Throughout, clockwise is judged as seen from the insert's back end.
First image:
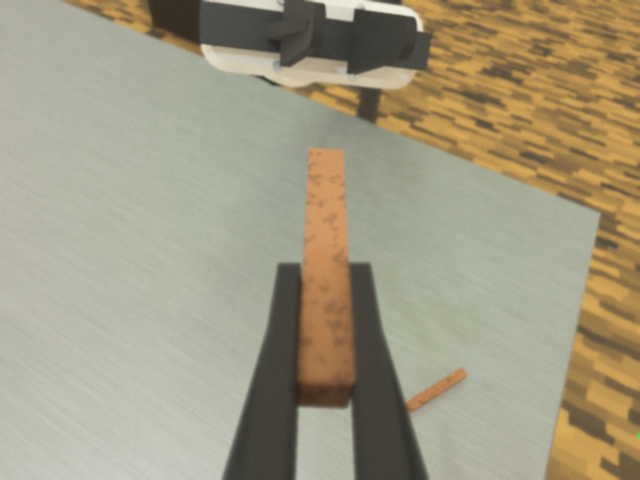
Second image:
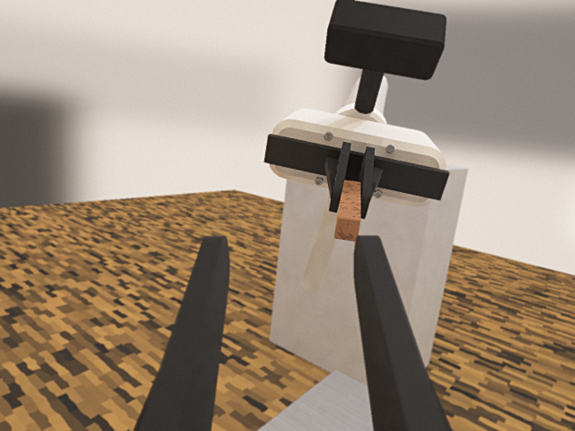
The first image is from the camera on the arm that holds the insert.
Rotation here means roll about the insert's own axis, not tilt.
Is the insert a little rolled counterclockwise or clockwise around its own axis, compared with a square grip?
Clockwise
